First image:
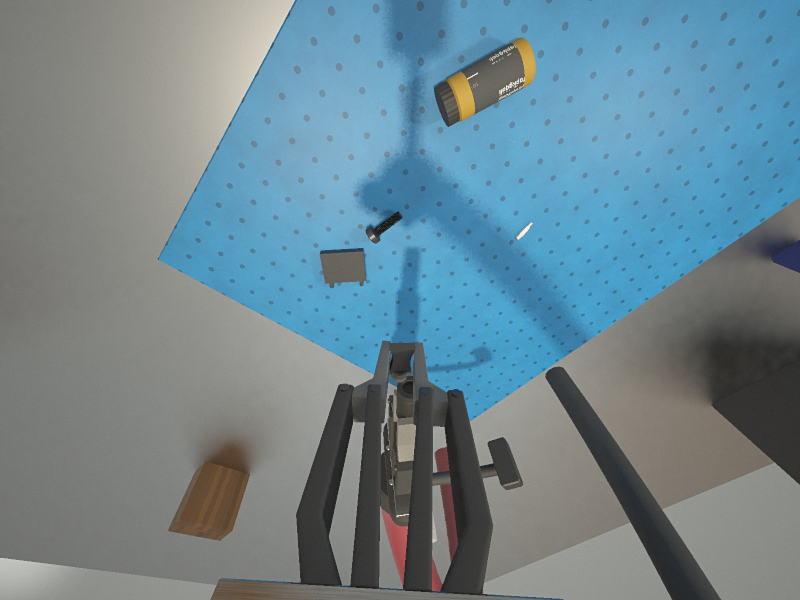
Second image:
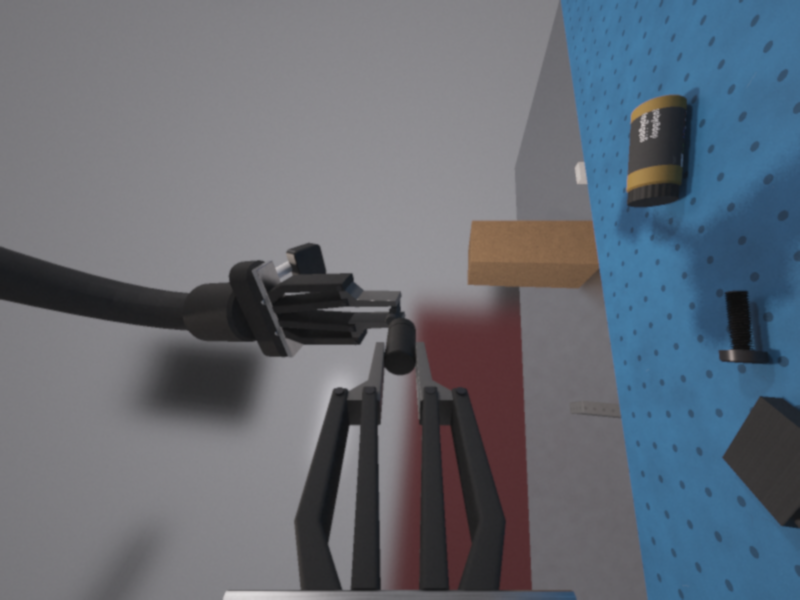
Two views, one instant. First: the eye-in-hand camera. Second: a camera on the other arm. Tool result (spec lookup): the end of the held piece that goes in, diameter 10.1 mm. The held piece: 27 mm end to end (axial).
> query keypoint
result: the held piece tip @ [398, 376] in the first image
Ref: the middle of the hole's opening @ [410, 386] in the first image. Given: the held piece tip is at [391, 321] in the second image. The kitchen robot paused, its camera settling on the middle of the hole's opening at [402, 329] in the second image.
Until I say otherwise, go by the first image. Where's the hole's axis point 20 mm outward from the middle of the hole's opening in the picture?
[411, 370]
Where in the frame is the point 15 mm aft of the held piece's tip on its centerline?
[400, 360]
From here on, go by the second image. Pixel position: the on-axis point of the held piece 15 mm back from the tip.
[394, 310]
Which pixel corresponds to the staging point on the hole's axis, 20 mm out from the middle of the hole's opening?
[403, 315]
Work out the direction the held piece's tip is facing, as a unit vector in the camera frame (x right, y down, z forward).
[-0.15, 0.53, -0.83]
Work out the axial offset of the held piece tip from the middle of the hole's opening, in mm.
26.7
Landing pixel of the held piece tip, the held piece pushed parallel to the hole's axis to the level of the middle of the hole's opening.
[389, 341]
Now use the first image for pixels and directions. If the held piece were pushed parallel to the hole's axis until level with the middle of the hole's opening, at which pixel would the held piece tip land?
[397, 399]
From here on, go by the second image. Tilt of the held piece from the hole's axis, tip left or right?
left
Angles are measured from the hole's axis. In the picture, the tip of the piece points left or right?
left
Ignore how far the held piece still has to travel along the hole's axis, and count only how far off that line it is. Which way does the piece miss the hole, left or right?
left
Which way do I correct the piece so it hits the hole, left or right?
right
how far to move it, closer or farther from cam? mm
closer, 11.1 mm
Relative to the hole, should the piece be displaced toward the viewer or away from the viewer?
Toward the viewer
